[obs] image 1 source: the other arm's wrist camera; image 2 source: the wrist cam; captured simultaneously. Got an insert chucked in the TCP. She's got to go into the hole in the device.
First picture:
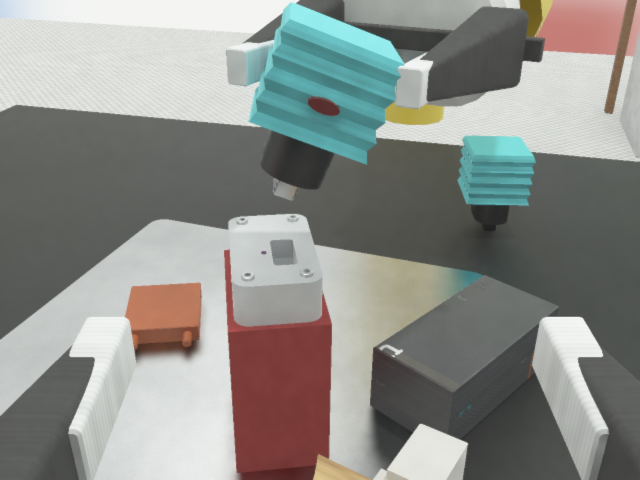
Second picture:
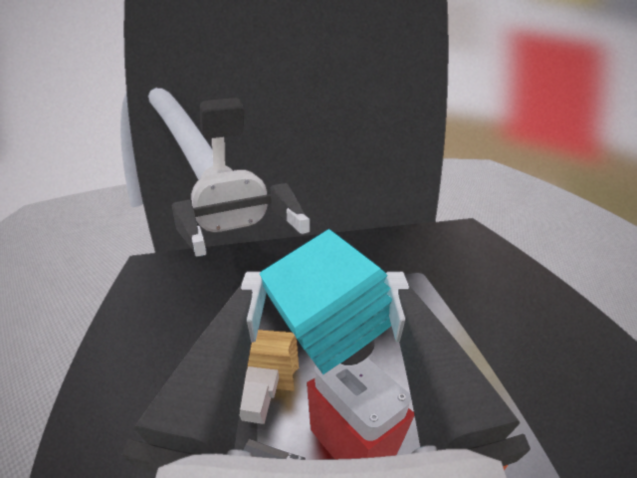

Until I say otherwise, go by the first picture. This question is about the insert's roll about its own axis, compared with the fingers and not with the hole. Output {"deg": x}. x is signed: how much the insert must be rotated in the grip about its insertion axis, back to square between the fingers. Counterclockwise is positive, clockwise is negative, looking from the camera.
{"deg": -30}
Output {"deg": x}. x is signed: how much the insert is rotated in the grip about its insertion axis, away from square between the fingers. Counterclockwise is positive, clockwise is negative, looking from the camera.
{"deg": 30}
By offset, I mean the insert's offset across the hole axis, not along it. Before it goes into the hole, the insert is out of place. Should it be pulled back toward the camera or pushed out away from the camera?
Pushed out
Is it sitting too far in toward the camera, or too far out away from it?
Too far in toward the camera
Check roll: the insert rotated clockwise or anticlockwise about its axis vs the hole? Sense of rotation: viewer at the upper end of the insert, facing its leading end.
clockwise
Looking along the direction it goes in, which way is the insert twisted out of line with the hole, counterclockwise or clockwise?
It's twisted 7° clockwise out of line.
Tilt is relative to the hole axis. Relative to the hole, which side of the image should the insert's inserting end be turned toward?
Right
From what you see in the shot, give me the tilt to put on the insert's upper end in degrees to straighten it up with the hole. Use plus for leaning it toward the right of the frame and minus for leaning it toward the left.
-21°
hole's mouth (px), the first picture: [283, 251]
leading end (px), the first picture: [283, 187]
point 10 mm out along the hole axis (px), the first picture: [283, 227]
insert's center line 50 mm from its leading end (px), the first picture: [337, 48]
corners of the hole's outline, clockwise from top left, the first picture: [269, 240], [292, 239], [298, 264], [273, 265]
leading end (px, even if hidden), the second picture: [350, 346]
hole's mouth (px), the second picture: [351, 381]
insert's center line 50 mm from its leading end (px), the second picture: [318, 281]
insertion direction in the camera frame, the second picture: [0.02, 0.90, 0.44]
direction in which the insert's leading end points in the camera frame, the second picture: [0.32, 0.75, 0.58]
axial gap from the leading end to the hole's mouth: 2.67 cm
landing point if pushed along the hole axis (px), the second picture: [347, 378]
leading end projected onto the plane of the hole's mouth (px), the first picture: [284, 256]
